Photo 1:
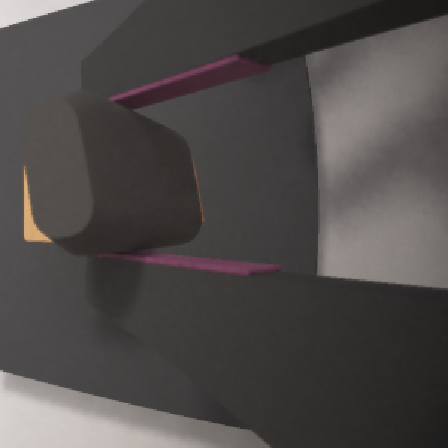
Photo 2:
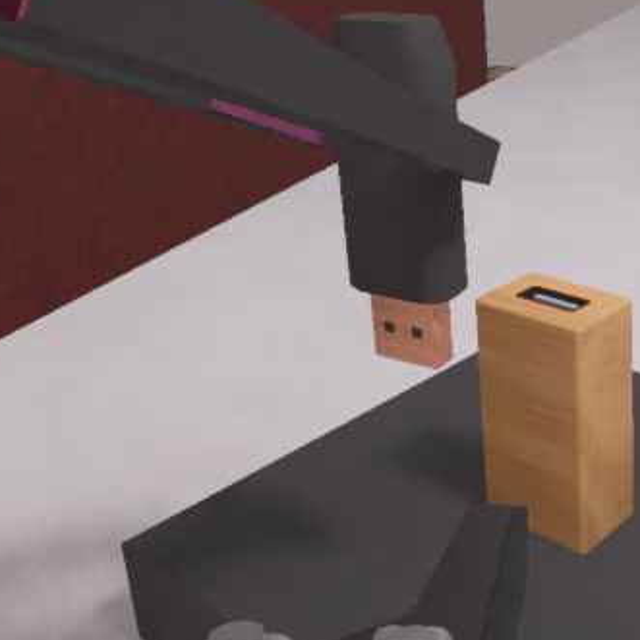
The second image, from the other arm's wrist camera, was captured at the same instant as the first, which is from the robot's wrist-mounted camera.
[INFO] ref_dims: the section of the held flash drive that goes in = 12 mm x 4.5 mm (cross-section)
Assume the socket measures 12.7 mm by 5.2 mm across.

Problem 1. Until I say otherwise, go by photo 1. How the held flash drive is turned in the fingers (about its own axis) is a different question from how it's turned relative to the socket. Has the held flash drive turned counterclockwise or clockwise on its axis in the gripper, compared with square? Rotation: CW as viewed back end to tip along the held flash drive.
Counterclockwise
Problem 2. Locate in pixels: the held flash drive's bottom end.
(189, 191)
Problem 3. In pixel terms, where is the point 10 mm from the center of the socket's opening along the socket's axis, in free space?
(28, 185)
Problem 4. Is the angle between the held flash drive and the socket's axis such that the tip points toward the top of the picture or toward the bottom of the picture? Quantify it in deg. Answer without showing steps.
1° down
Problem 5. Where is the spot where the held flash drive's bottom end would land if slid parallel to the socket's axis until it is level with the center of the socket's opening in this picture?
(190, 192)
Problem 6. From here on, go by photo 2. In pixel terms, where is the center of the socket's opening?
(553, 298)
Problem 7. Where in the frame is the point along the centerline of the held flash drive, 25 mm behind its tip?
(402, 206)
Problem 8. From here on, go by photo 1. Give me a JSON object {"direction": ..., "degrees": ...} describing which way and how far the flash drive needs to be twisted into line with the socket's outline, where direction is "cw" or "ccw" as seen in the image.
{"direction": "cw", "degrees": 10}
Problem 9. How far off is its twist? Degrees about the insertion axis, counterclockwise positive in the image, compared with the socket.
+10
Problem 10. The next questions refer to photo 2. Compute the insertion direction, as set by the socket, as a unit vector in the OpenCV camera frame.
[0.03, 0.95, 0.32]
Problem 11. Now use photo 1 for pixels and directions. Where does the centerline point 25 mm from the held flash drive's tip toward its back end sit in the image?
(145, 183)
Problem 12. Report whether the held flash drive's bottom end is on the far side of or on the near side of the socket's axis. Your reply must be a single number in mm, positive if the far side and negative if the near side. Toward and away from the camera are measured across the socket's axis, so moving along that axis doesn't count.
-33.0
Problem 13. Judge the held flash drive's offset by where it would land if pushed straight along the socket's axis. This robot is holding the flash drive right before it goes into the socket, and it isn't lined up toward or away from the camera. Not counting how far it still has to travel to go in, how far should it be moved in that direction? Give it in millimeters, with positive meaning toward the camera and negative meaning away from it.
-33.0 mm
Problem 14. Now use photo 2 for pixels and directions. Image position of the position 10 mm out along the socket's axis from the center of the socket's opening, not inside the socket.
(551, 246)
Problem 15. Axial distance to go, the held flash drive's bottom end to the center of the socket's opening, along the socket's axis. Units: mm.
1.2 mm
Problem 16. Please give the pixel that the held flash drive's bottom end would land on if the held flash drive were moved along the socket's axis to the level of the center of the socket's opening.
(414, 364)
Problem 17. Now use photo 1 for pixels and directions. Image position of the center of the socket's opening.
(52, 188)
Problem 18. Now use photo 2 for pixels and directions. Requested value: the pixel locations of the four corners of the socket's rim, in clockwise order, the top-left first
(517, 295), (535, 286), (589, 301), (572, 311)
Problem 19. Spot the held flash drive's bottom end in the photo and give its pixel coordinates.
(414, 357)
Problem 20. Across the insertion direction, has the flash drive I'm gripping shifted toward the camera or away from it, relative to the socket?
It has shifted toward the camera.
